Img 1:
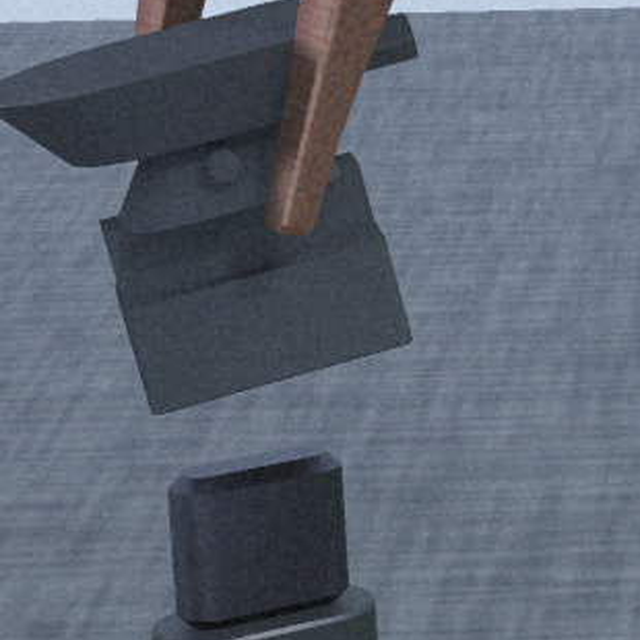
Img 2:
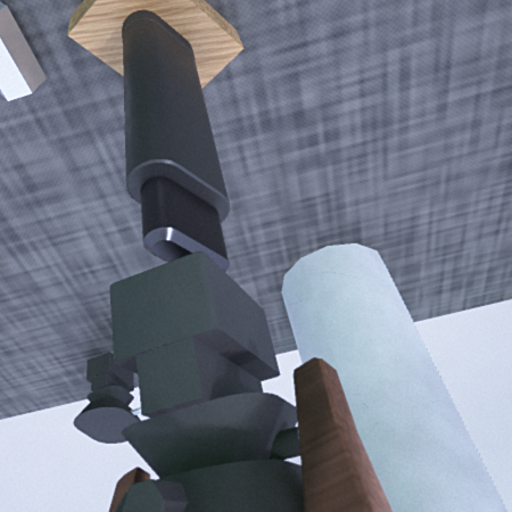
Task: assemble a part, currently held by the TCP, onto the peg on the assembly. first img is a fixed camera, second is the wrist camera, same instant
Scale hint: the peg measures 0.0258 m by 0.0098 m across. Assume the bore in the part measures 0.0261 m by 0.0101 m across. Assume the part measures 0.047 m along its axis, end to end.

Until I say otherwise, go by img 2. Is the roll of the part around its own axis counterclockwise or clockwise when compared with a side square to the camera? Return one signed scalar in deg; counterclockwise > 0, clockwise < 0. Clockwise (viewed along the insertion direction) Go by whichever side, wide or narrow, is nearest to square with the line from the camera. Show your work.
Across its leading end, its midline runs from (151, 313) to (238, 283)
Square to the camera, that would run from (146, 307) to (241, 290)
So it's rolled about 21° counterclockwise
Answer: 21

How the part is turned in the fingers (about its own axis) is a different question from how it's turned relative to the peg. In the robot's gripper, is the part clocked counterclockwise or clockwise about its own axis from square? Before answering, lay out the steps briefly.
Across its leading end, its midline runs from (151, 313) to (238, 283)
Square in the fingers, that would run from (160, 317) to (230, 278)
So it's rolled about 18° clockwise
Answer: Clockwise

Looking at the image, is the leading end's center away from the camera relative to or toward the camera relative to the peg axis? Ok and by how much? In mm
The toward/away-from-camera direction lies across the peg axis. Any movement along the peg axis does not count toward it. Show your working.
Img 2: leading end at (194, 299), peg at (188, 261)
Img 1: leading end at (277, 364), peg at (254, 461)
Let g be the gap along the axis, d the offset away from img 2's camera, and s the offset to the right in img 2
s ≈ 0.0 mm
In img 2 it looks 8.1 mm out along the axis: 0.76 g + 0.65 d = 8.1
In img 1 it looks 4.1 mm across the axis (right is positive): -0.95 d - 0.3 s = 4.1
Solving: g = 14.3 mm, d = -4.3 mm
Answer: Toward, 4.3 mm

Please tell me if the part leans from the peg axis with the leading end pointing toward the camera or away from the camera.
Toward

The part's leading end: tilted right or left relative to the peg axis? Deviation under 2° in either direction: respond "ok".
ok

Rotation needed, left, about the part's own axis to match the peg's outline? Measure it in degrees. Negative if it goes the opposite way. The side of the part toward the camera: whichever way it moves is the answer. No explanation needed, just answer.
19
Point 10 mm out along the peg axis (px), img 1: (249, 393)
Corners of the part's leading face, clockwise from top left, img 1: (143, 384), (396, 313), (414, 342), (152, 417)
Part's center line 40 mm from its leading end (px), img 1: (200, 91)
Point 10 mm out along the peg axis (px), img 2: (193, 295)
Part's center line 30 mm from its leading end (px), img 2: (219, 449)
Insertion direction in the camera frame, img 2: [-0.11, -0.65, 0.75]
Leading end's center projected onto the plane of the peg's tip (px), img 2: (187, 249)
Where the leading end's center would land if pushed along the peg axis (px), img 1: (284, 461)

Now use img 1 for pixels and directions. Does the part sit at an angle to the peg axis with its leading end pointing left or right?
Right
